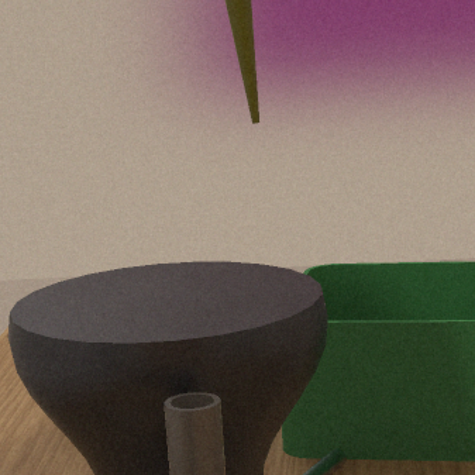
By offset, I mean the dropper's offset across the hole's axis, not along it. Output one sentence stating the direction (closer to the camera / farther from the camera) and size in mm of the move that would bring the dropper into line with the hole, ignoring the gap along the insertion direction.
Move it 3.5 mm farther from the camera.
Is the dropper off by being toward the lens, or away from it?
Toward the lens, 3.5 mm.
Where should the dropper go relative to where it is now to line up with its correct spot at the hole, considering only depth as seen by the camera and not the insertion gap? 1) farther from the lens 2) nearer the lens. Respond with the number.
1
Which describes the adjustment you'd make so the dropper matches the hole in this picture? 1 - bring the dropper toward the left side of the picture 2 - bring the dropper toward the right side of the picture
1
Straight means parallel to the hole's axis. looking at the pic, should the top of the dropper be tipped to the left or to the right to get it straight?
right
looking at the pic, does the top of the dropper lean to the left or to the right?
left
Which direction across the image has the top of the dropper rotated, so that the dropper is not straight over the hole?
Left
